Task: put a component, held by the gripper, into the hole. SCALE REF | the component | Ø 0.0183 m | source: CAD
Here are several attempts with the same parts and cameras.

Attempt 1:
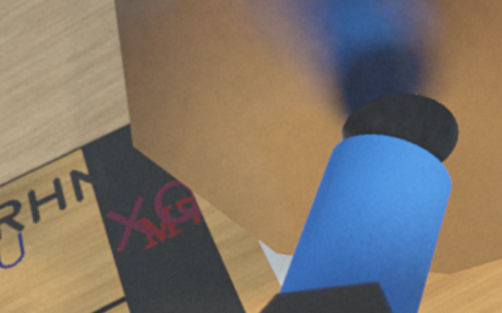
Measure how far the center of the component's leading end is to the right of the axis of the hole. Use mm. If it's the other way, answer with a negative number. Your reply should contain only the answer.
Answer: -2
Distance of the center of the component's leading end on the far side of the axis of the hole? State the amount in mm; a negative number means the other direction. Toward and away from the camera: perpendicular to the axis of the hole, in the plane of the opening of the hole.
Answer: -3
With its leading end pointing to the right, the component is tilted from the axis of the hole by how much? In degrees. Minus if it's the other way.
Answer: +17
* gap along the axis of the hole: 10 mm

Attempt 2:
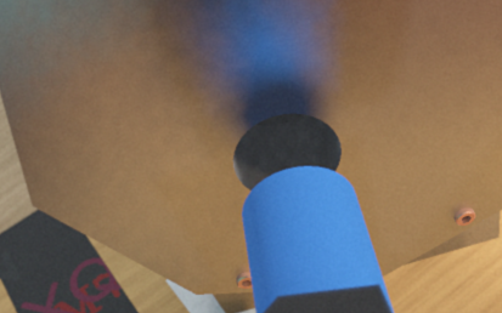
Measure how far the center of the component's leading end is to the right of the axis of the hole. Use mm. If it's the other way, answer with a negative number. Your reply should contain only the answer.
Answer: 0
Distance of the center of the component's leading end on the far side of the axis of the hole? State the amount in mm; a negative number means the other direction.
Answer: 0
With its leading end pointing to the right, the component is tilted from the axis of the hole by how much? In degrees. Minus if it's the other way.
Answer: 0
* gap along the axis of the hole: 12 mm

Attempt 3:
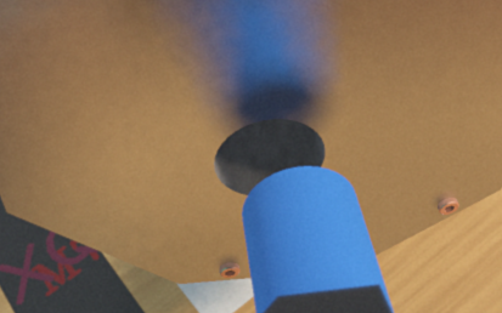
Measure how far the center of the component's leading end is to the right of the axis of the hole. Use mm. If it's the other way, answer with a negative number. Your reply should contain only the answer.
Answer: +3
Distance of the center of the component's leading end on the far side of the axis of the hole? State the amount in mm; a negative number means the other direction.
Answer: 0
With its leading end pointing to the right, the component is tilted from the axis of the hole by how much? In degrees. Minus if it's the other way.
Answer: +1
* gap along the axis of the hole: 11 mm

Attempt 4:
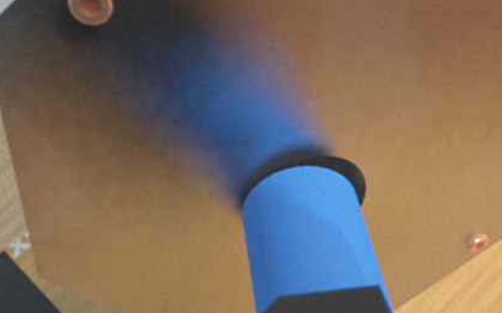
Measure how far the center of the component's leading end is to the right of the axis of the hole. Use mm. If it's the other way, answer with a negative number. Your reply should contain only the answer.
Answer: -2
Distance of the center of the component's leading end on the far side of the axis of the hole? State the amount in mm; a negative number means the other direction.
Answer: -2
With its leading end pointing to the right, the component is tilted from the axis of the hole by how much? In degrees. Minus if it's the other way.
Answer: +8
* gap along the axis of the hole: 2 mm

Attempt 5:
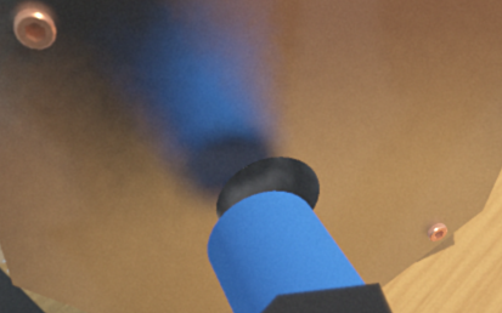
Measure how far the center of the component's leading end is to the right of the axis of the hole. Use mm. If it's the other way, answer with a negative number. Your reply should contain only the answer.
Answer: -4
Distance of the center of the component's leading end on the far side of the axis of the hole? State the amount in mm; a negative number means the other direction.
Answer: -2
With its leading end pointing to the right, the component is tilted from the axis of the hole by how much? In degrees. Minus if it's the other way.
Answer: -4
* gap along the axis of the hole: 9 mm

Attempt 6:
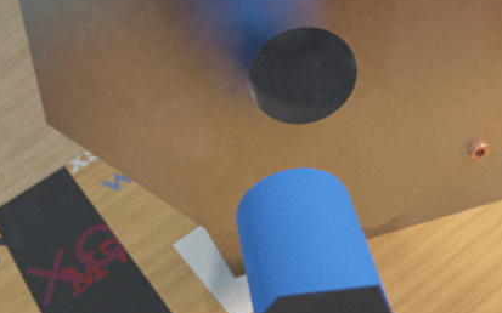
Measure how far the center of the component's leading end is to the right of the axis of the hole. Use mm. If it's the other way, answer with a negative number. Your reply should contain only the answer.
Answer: -7
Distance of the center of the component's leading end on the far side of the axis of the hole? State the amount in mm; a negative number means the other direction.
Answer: +8
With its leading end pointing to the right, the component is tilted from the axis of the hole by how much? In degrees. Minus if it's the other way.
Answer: -2
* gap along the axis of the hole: 22 mm

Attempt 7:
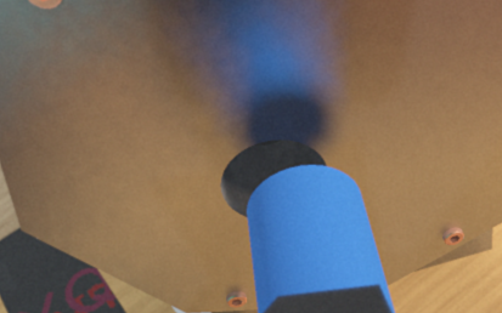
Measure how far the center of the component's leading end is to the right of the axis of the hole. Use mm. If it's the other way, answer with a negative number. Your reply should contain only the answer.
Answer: +4
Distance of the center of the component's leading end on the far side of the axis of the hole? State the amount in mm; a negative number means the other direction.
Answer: -3
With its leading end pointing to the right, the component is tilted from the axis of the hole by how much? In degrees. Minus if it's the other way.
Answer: +2
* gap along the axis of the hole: 10 mm

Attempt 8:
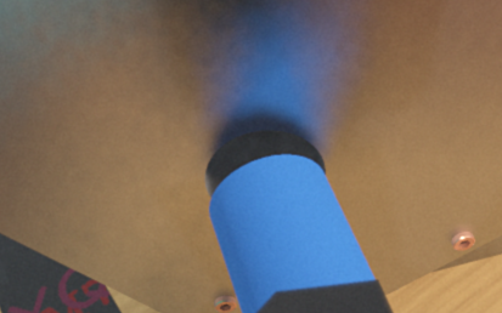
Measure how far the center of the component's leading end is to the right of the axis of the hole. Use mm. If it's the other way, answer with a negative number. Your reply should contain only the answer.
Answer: 0
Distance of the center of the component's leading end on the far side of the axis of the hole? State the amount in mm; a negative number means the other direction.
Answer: 0
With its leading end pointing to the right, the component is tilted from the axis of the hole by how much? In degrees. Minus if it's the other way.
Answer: -11
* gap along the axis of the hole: 4 mm
